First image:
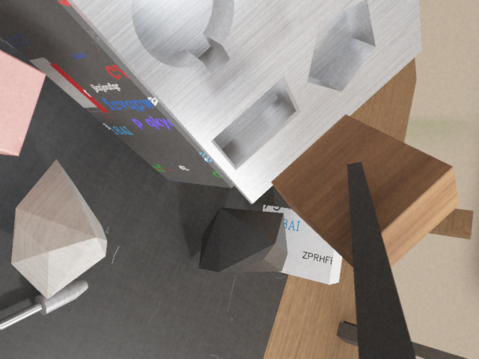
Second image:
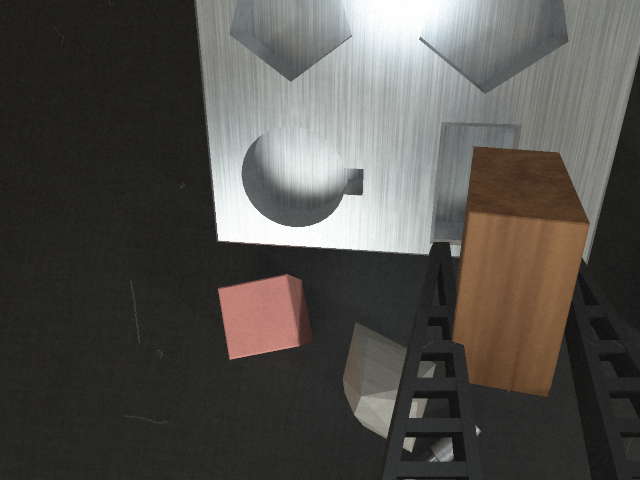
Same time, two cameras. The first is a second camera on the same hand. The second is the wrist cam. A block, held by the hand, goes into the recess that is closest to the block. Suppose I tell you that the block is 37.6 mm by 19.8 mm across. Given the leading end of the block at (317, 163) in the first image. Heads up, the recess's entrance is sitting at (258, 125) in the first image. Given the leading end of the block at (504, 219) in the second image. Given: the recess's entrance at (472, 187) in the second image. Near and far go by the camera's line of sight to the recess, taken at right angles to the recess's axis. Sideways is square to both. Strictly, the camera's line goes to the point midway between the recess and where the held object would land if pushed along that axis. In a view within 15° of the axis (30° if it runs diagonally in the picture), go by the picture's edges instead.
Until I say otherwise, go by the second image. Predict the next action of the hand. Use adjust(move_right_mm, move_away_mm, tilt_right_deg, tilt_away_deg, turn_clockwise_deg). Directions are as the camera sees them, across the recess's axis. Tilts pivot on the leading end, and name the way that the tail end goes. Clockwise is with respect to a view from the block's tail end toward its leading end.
adjust(-5.0, 1.9, 7, 3, 0)

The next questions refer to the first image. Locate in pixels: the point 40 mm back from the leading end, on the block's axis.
(398, 221)

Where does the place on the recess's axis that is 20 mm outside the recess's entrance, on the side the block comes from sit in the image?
(285, 147)

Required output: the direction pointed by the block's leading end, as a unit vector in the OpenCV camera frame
[-0.45, -0.47, 0.76]

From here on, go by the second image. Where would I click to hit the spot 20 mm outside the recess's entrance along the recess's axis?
(480, 211)

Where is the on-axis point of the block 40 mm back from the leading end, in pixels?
(509, 298)

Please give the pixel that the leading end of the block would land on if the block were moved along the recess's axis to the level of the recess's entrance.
(486, 176)

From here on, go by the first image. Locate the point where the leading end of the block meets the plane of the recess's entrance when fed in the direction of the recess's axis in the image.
(268, 125)

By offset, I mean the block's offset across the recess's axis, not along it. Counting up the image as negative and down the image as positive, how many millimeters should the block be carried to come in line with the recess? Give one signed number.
+3 mm

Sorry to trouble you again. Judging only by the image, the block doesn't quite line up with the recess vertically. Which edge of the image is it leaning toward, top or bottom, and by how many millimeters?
Top, 3 mm

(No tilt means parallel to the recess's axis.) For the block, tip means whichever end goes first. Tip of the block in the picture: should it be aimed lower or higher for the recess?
higher

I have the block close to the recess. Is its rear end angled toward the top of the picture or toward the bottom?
Top
